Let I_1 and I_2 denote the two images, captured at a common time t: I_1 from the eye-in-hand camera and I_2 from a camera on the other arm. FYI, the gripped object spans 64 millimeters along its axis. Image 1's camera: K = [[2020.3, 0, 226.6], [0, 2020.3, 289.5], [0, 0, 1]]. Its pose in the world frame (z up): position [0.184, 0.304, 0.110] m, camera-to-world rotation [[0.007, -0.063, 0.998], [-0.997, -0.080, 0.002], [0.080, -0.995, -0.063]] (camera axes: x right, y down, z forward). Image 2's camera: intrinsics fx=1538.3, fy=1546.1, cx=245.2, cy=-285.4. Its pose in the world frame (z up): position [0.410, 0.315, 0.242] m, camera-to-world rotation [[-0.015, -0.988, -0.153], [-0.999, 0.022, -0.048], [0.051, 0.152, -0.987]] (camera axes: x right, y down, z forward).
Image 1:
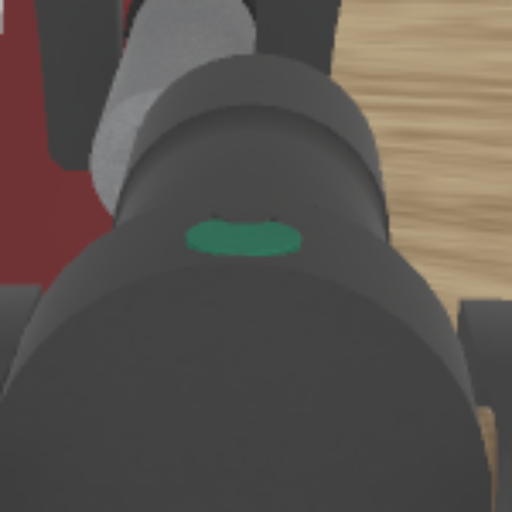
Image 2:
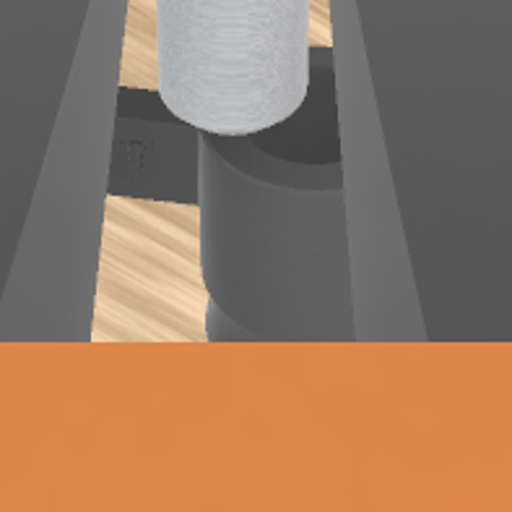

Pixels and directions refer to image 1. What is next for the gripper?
Shift the gripped object 7 mm left and 1 mm to the far side. Then slide it straight on.
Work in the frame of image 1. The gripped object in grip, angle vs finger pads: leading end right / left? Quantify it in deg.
0°
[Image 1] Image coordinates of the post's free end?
x=168, y=171
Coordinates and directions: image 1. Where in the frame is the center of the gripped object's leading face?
x=254, y=176
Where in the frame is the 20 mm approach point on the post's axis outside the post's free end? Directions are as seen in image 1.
x=153, y=247
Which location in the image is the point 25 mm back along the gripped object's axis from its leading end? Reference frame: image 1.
x=249, y=271
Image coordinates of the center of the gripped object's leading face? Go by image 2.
x=312, y=113
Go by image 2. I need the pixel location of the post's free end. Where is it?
x=233, y=100
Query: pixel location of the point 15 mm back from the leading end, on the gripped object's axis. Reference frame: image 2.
x=309, y=239
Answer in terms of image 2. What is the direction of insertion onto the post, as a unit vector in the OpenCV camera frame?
[0.00, -0.91, -0.42]
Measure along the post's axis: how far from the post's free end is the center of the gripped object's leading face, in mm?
1 mm
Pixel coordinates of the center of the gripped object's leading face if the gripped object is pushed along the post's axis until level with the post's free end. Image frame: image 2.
x=312, y=101
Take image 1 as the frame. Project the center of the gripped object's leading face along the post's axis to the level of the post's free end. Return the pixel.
x=254, y=171
